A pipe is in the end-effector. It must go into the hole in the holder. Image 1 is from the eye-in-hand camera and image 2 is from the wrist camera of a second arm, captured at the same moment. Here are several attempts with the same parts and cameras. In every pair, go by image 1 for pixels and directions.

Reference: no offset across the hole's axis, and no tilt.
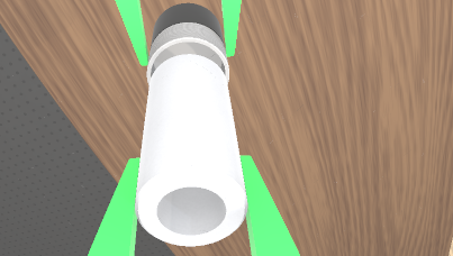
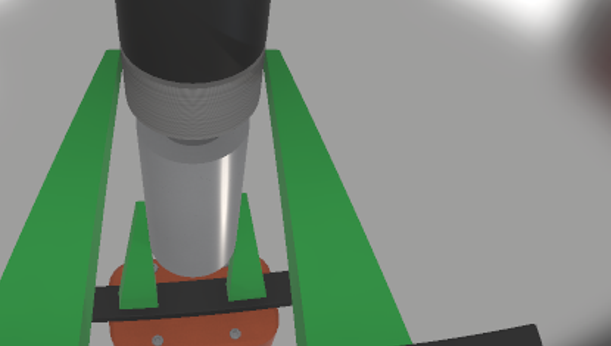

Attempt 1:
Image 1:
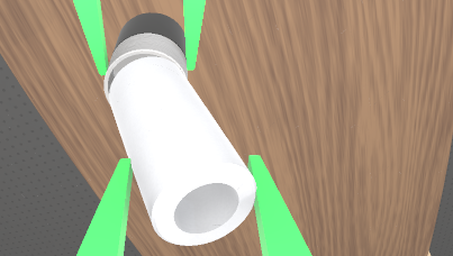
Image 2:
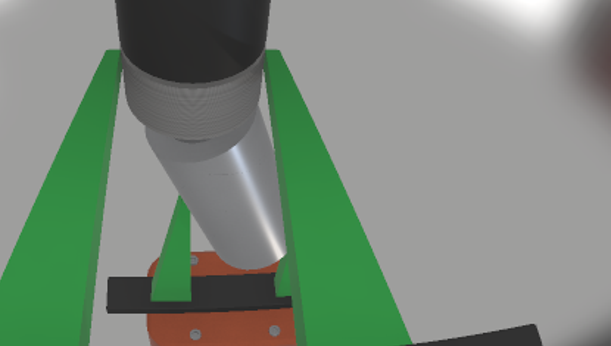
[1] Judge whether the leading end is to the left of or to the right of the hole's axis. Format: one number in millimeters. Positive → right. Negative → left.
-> +1.3

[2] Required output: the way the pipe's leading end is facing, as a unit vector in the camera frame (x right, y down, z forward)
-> [-0.33, -0.59, 0.74]

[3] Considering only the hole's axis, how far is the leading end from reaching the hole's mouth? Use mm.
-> 7.4 mm

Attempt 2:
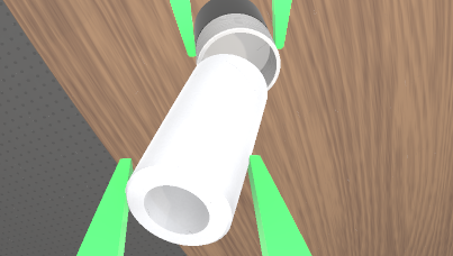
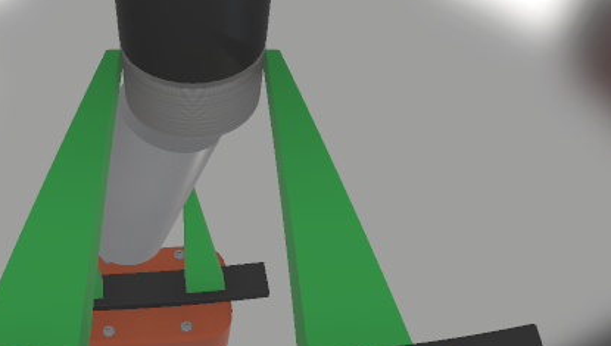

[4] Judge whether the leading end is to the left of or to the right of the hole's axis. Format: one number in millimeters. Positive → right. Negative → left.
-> -6.1

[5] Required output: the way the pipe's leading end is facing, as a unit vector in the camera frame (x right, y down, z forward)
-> [0.26, -0.61, 0.74]

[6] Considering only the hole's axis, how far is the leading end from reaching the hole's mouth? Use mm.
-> 11.1 mm
